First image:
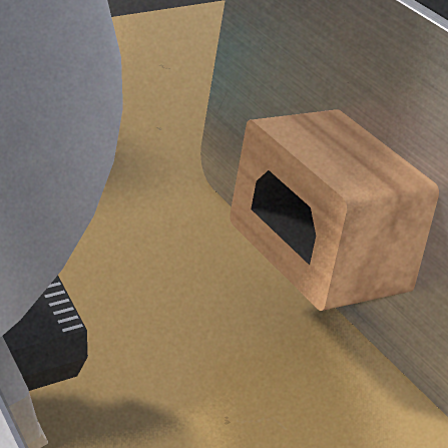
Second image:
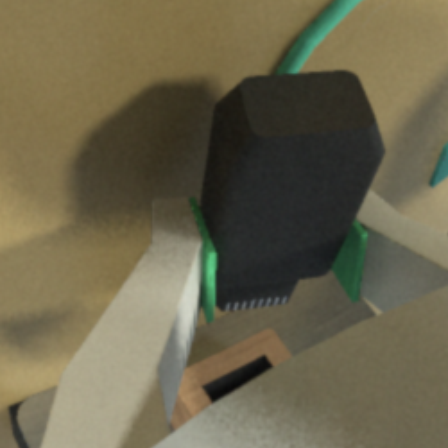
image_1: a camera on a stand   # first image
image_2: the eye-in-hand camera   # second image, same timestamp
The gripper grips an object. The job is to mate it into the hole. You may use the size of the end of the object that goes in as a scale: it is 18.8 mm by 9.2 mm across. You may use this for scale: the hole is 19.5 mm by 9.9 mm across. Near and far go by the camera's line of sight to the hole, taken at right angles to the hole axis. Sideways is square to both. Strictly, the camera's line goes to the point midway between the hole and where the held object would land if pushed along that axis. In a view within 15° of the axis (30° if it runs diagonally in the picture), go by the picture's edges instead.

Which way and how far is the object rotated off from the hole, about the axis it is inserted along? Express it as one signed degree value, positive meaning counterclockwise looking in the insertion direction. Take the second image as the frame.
-22°

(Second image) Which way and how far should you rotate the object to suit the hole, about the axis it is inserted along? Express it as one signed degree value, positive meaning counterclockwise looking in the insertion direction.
+22°

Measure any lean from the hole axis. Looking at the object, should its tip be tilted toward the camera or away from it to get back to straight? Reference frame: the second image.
toward

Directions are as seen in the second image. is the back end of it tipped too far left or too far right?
left

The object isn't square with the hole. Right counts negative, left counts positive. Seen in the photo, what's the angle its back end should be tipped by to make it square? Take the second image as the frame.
-3°

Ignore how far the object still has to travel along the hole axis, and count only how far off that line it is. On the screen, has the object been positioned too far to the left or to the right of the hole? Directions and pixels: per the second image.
It has been positioned too far to the left.
